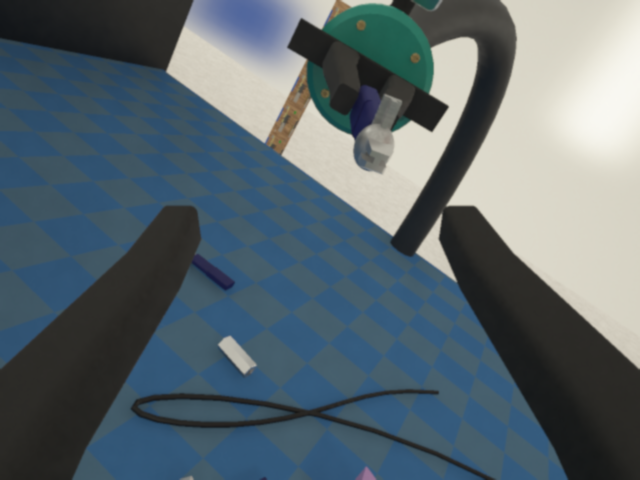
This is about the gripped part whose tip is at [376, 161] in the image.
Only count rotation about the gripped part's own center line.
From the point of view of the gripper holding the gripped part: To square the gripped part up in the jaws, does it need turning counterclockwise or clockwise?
counterclockwise
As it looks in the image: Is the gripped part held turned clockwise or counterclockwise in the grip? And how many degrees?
counterclockwise, 8°
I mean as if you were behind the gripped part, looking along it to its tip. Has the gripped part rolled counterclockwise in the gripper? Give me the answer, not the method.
no
